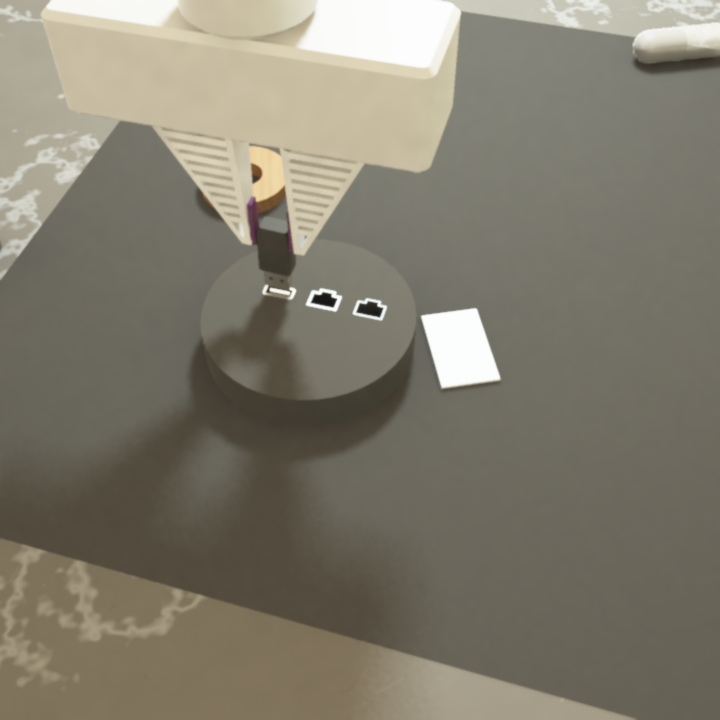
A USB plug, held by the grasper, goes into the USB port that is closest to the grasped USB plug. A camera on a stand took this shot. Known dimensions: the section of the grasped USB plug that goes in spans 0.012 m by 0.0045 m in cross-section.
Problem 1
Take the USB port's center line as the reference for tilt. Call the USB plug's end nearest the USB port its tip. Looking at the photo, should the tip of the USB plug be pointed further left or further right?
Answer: It should be pointed further right.

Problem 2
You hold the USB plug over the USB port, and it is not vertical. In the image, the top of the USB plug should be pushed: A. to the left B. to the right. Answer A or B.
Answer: A
